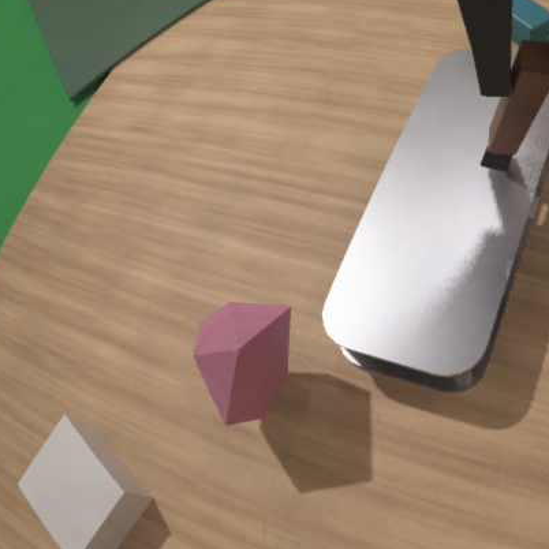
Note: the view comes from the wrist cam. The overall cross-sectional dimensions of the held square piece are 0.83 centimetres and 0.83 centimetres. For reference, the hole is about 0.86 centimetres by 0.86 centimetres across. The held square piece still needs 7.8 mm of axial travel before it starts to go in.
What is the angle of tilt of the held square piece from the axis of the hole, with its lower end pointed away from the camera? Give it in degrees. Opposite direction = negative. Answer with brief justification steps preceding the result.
Lower end at (502, 141)
30 mm back along its center line: (523, 93)
If it were straight, that would be at (503, 67)
The difference has a component of 22.1 px towards the camera
At about 2.81 px/mm, that's 22.1 / 2.81 = 7.9 mm
Its top leans asin(7.9 / 30) = 15° that way, so its lower end points away from the camera
=> 15
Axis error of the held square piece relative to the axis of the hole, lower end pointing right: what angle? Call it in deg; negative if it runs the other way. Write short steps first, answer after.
Lower end at (502, 141)
30 mm back along its center line: (523, 93)
If it were straight, that would be at (503, 67)
The difference has a component of 19.8 px right
At about 4.09 px/mm, that's 19.8 / 4.09 = 4.8 mm
Its top leans asin(4.8 / 30) = 9° that way, so its lower end points left
=> -9
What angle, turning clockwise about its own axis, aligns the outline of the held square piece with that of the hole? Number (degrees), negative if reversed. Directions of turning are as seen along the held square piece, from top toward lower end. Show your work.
Across its lower end, its midline runs from (488, 139) to (516, 142)
Matched to the hole, that would run from (489, 136) to (516, 145)
So it's rolled about 16° counterclockwise
=> 16
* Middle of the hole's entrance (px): (497, 158)
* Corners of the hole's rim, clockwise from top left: (487, 144), (514, 150), (507, 172), (479, 166)
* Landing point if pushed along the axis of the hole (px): (502, 157)
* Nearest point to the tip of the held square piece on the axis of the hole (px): (497, 142)
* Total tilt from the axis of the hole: 18°
